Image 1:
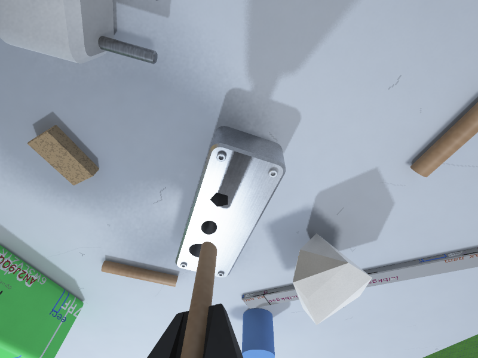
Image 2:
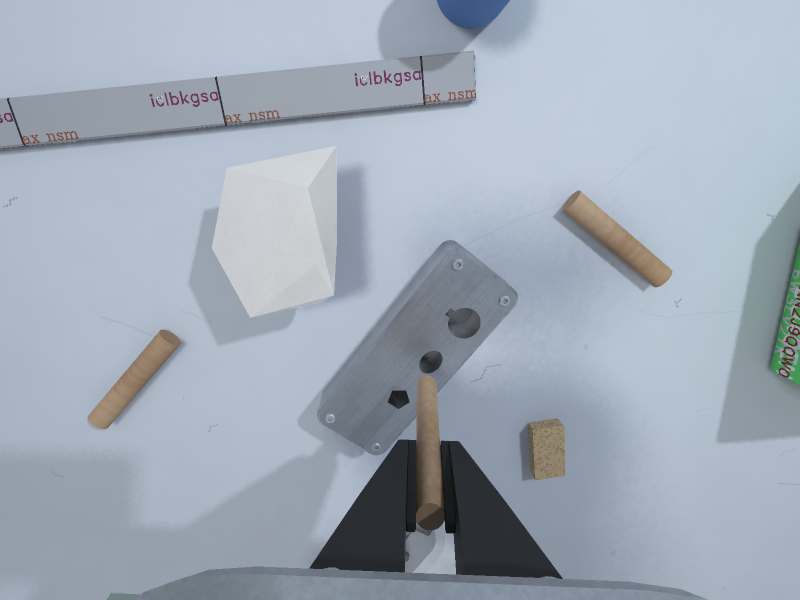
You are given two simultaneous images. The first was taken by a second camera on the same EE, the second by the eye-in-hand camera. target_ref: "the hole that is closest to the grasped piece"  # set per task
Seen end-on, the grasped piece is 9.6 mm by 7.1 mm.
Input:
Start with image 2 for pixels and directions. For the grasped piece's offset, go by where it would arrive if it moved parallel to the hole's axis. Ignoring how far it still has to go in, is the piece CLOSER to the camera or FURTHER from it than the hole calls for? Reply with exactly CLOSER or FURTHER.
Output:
FURTHER
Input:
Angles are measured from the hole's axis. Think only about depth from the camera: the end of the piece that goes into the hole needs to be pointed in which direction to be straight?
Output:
Away from the camera
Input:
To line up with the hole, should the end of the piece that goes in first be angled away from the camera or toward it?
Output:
away
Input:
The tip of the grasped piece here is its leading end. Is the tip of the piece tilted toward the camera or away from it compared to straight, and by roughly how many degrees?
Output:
Toward the camera, 5°
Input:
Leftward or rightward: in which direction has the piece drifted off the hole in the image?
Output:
Leftward
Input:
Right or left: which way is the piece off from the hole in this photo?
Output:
It's off to the left.
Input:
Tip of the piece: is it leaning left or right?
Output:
Right.
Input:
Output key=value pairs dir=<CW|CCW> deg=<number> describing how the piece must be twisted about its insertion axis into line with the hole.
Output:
dir=CW deg=38
